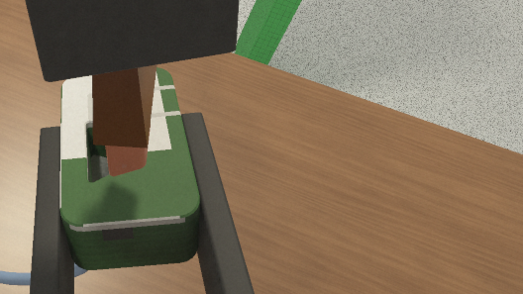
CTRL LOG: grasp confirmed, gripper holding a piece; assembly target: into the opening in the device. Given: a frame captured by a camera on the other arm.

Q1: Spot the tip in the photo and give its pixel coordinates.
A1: (131, 144)

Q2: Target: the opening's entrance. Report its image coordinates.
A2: (102, 148)

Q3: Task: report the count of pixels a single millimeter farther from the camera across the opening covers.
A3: 3.7

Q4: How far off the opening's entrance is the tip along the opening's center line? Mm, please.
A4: 10.7 mm

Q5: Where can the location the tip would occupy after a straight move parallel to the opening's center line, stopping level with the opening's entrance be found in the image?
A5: (135, 180)

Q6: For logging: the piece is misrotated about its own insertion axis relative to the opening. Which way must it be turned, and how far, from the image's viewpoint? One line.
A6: counterclockwise 12 degrees

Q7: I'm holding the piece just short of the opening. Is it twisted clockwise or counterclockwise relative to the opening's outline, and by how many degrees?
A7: Clockwise, 12 degrees.

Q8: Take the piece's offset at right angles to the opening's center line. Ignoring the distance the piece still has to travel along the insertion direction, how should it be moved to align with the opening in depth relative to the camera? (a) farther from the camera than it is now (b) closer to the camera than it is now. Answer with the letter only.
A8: a

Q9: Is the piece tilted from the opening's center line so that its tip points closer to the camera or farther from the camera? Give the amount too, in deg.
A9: 0 deg

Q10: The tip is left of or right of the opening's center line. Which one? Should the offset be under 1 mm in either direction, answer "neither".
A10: right
